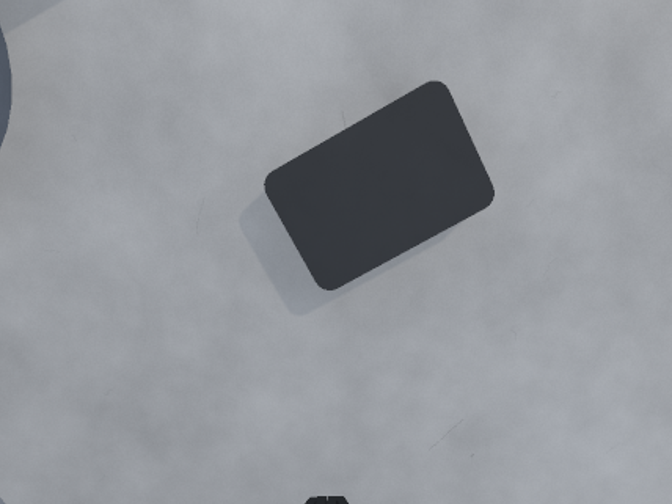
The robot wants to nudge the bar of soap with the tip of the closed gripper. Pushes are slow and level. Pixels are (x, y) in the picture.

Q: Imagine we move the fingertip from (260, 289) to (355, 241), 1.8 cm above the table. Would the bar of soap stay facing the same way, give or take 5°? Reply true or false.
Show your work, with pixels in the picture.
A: In the picture, it goes mostly right.
The center of mass is at (379, 191).
The push's line passes below the center of mass.
Pushing right, below the center of mass, turns it counterclockwise.
Answer: false
